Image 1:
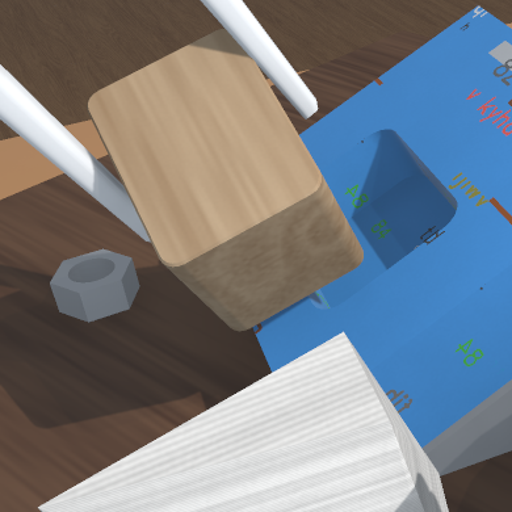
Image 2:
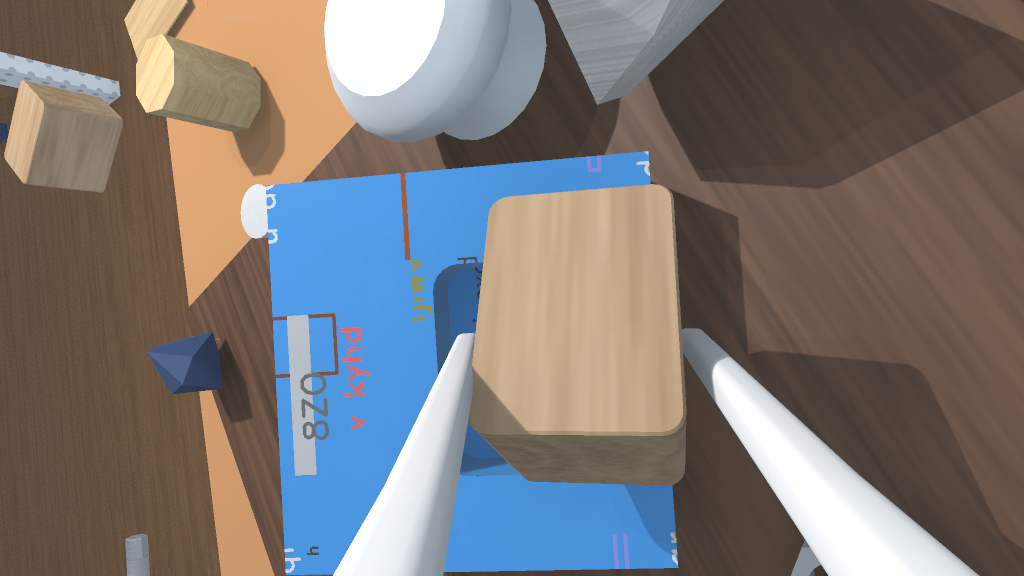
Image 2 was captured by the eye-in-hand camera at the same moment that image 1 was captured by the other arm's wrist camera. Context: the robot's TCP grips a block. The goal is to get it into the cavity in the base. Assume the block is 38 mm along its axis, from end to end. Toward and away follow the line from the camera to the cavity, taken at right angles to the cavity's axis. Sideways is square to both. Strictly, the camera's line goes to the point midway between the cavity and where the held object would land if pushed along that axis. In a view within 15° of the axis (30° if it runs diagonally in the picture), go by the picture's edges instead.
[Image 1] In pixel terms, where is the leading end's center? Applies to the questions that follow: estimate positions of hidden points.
(260, 221)
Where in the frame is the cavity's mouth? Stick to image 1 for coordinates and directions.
(357, 211)
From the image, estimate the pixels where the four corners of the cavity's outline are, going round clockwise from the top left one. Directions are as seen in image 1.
(263, 212), (387, 122), (466, 210), (320, 319)
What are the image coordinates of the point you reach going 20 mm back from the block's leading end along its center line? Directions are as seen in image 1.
(231, 181)
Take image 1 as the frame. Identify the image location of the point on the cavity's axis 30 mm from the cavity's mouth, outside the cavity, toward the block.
(286, 122)
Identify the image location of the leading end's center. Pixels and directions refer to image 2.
(599, 376)
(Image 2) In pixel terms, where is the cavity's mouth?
(518, 366)
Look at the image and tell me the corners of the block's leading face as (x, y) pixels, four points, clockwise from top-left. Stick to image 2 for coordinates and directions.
(531, 289), (672, 282), (683, 484), (519, 479)
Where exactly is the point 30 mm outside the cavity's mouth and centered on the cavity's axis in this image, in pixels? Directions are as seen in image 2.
(503, 382)
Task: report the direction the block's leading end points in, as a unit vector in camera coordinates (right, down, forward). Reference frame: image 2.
[0.23, 0.47, 0.85]
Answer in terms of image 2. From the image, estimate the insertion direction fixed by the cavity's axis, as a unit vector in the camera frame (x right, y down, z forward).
[0.11, 0.02, 0.99]
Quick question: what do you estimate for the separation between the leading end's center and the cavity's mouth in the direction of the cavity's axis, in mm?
12.3
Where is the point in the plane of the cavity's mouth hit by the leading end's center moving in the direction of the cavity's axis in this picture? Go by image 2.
(597, 370)
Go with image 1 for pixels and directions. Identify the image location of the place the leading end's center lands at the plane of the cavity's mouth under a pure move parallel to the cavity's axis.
(290, 255)
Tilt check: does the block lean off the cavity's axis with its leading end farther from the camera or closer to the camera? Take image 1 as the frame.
farther
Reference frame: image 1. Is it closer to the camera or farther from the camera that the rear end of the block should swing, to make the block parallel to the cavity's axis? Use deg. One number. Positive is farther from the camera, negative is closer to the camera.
28
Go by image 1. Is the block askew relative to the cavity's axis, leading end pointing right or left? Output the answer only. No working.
left
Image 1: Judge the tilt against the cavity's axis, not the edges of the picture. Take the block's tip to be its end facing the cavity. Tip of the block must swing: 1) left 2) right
2
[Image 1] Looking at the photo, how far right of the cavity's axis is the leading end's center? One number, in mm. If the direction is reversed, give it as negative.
-19.0
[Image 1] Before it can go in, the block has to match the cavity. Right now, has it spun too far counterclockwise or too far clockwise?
clockwise
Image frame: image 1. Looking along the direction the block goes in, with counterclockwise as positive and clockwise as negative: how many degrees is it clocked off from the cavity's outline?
-3°
